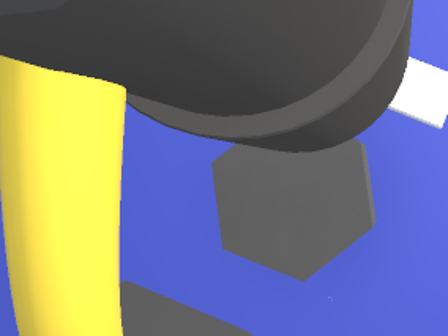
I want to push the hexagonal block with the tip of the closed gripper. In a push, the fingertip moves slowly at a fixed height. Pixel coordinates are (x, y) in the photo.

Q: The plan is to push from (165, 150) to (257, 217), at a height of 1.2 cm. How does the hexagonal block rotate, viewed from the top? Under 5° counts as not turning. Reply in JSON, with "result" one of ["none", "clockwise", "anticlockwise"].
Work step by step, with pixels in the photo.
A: In the photo, it goes mostly right.
The center of mass is at (299, 193).
The push's line passes below the center of mass.
Pushing right, below the center of mass, turns it counterclockwise.
Answer: {"result": "anticlockwise"}
